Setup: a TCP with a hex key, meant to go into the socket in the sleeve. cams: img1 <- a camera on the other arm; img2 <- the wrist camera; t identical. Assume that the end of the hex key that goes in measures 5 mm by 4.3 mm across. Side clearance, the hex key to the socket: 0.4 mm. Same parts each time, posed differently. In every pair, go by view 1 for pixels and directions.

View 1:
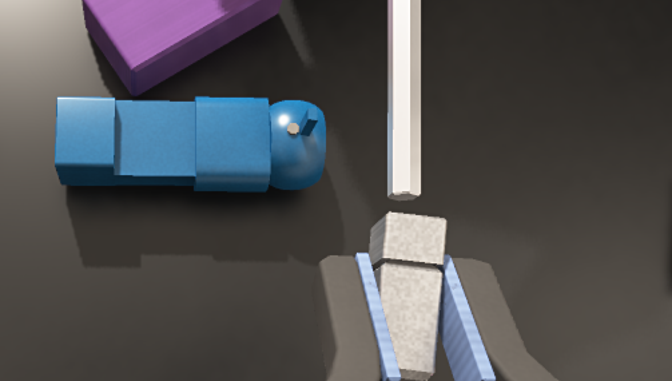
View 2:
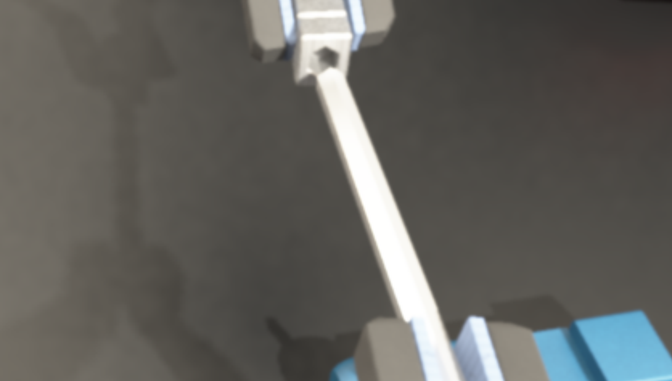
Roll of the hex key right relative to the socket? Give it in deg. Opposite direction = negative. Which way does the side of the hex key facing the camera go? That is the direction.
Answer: 4
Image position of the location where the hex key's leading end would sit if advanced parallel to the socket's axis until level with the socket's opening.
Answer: [401, 223]
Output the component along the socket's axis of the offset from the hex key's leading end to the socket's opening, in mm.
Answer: 4.3 mm

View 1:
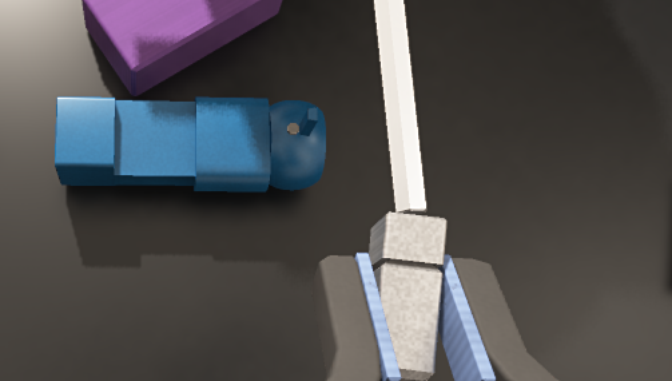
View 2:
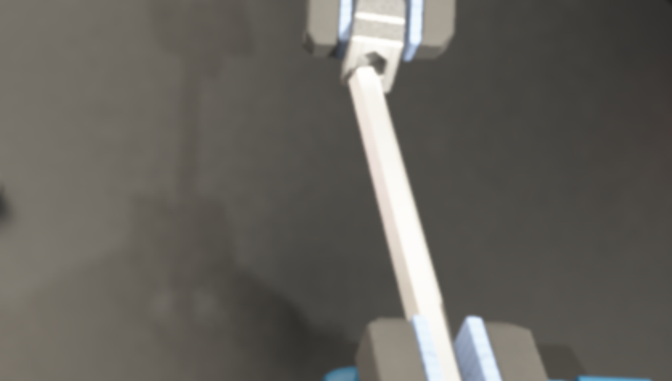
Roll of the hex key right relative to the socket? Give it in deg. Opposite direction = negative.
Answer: -21
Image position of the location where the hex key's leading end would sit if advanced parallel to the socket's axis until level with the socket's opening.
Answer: [410, 225]
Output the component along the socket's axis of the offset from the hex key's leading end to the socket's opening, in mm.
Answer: 1.9 mm

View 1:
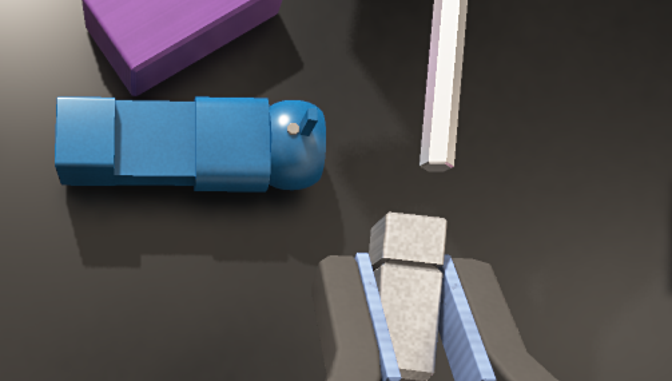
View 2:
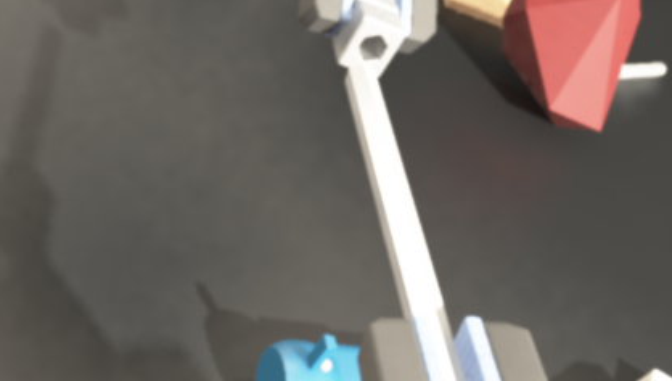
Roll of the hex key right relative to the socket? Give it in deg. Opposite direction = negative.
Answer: 14
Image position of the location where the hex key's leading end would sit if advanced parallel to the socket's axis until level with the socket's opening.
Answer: [431, 226]
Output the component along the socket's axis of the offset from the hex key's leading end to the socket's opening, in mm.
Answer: 9.4 mm

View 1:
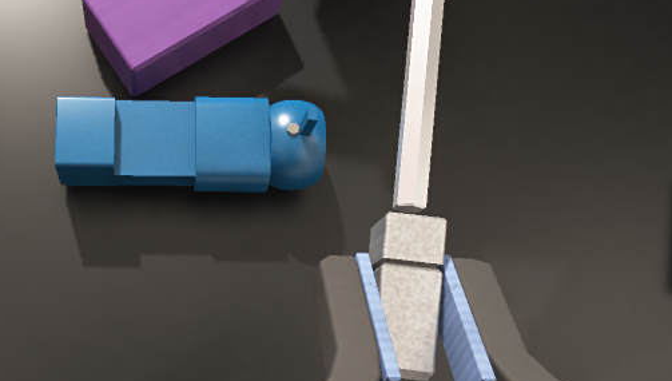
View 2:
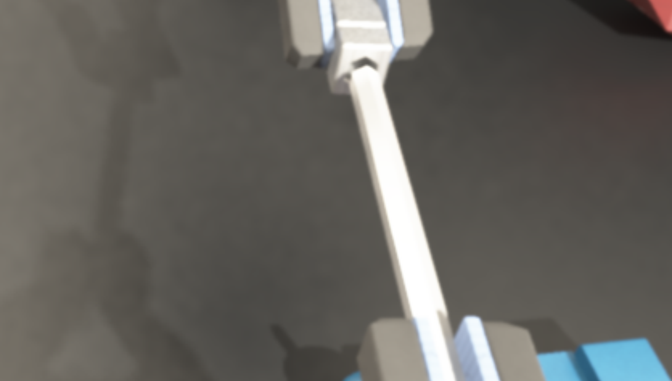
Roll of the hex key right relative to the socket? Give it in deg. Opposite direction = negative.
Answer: 0
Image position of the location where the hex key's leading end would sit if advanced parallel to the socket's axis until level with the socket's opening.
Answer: [407, 222]
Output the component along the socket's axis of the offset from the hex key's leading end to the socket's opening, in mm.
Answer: 2.1 mm

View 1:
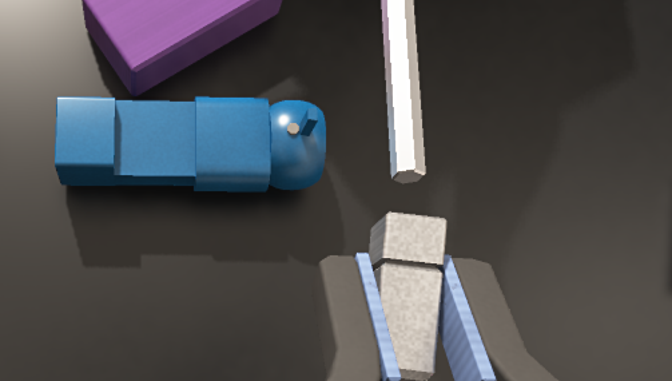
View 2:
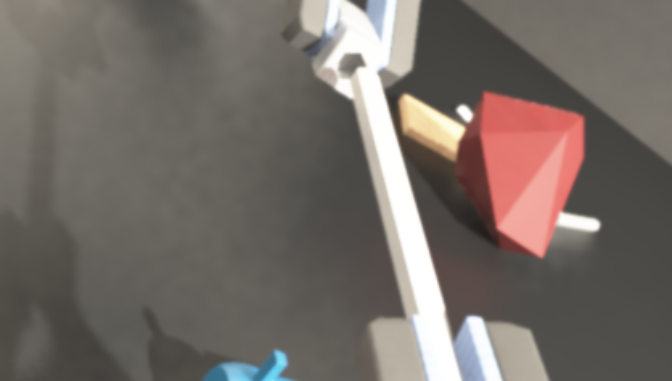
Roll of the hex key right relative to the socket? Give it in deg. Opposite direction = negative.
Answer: 6
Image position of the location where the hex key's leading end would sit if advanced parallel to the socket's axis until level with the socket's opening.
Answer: [404, 220]
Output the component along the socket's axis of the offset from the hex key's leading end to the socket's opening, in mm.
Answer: 6.7 mm
